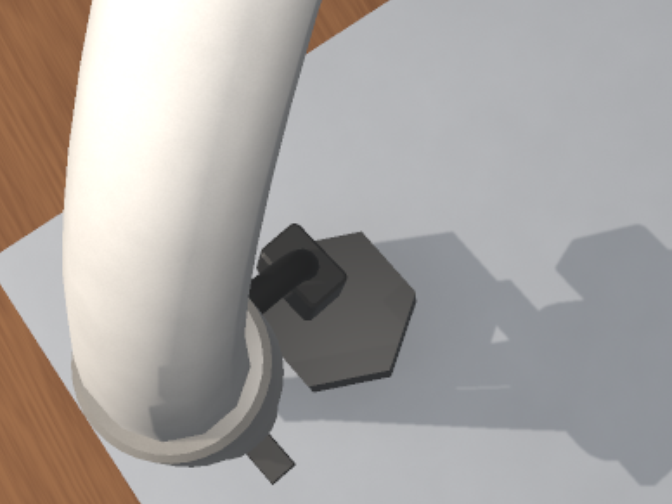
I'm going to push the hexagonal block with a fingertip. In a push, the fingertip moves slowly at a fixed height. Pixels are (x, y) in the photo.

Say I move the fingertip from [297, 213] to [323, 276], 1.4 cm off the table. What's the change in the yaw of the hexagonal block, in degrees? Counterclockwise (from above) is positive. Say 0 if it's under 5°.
0
